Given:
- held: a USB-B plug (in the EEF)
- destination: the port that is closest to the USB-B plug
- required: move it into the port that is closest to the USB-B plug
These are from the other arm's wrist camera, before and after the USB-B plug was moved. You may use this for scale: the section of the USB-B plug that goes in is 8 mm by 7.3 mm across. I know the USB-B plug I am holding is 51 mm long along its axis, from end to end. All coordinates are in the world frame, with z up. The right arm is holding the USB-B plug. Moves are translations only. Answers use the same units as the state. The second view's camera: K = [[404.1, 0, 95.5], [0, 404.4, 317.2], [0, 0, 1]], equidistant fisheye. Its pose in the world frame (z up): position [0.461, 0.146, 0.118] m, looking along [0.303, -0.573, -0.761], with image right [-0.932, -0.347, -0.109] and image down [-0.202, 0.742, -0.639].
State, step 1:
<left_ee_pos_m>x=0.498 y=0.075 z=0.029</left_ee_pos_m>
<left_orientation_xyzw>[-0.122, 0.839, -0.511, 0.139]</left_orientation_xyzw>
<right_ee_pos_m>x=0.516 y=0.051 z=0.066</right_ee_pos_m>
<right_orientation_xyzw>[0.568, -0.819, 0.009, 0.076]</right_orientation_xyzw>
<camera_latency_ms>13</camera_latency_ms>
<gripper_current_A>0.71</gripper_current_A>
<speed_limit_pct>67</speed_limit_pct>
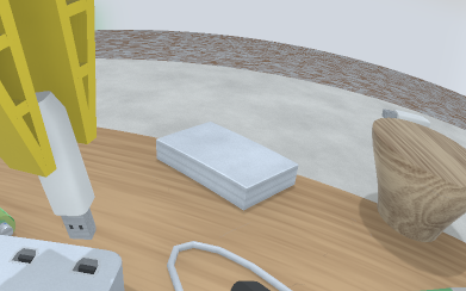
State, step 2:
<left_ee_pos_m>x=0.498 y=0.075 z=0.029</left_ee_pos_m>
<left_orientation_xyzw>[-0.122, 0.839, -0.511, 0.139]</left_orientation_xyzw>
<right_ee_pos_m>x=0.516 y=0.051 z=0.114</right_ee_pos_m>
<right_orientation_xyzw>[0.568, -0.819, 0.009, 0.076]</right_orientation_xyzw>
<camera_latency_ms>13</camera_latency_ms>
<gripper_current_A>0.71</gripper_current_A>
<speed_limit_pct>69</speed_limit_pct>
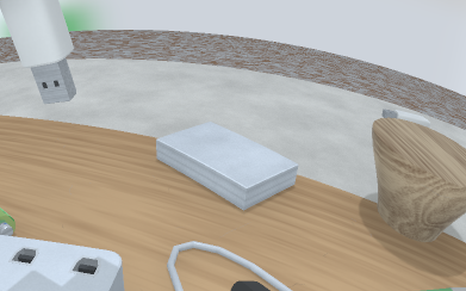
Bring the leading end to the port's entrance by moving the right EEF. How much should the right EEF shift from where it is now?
x=0.001 y=0.000 z=-0.064
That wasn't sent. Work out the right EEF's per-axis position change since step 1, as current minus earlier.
x=0.000 y=0.000 z=0.048
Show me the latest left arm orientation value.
[-0.122, 0.839, -0.511, 0.139]
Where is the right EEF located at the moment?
x=0.516 y=0.051 z=0.114
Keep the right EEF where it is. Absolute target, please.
x=0.516 y=0.051 z=0.114
